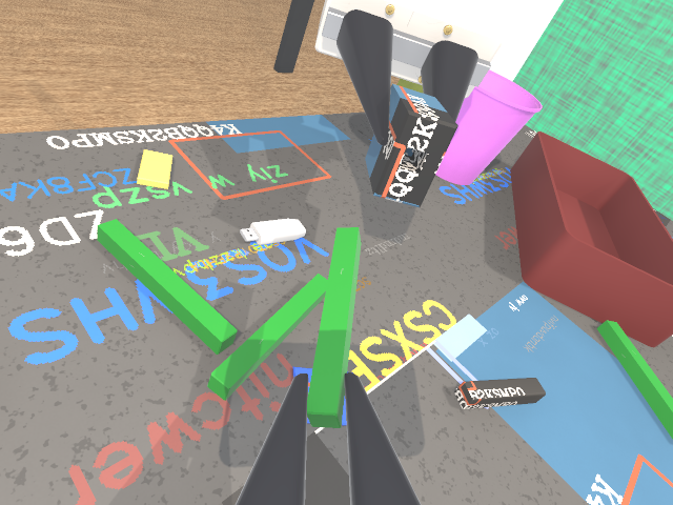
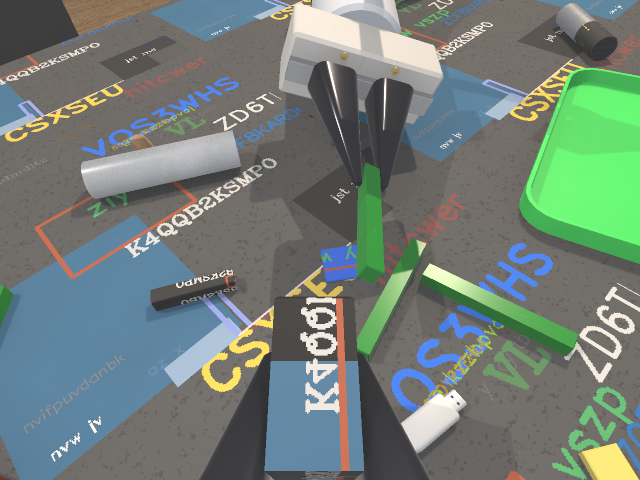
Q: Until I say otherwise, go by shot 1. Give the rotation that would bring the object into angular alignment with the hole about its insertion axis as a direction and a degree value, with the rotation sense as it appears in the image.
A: clockwise 25 deg
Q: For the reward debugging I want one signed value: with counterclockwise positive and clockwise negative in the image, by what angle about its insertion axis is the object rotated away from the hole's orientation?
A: 25°
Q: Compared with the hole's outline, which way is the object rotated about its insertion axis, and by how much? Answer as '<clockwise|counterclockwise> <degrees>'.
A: counterclockwise 25
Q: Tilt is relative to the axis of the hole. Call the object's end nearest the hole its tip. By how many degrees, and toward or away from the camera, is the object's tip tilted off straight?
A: 8 degrees, toward the camera.
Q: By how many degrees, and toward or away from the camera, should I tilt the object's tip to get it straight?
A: 8 degrees, away from the camera.
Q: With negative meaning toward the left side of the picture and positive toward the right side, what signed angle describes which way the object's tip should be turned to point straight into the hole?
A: -11°
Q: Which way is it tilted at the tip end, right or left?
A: right
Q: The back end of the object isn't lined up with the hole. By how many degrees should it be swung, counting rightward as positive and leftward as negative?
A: +11°
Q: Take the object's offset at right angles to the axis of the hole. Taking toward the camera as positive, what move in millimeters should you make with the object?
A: 8.7 mm
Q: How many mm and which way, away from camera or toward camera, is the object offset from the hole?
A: 8.7 mm away from the camera.
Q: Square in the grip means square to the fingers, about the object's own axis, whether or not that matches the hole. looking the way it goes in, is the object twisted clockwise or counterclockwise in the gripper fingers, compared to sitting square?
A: counterclockwise
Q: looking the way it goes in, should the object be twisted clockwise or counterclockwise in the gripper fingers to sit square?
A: clockwise
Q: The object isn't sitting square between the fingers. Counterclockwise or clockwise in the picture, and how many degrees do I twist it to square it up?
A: Clockwise, 9°
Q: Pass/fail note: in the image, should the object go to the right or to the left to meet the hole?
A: To the right
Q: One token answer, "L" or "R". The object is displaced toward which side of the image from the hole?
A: L
